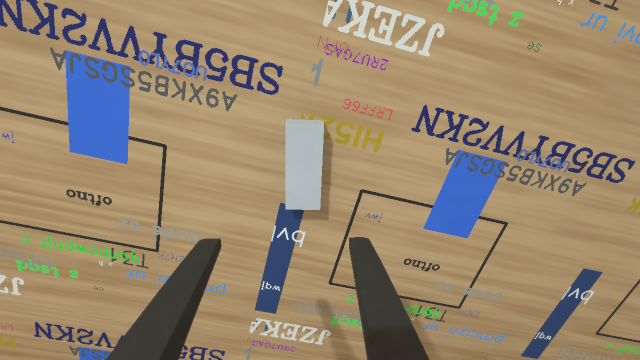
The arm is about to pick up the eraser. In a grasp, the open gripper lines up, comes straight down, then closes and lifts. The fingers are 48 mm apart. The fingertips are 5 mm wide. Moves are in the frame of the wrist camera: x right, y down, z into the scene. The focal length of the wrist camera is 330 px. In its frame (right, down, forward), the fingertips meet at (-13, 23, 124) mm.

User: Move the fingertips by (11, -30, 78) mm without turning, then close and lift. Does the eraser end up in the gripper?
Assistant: Yes

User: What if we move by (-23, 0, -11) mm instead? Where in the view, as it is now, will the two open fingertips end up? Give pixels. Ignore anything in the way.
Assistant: (143, 248) and (285, 247)

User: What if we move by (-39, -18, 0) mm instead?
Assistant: (115, 194) and (244, 194)

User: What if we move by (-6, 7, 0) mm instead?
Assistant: (205, 261) and (333, 260)
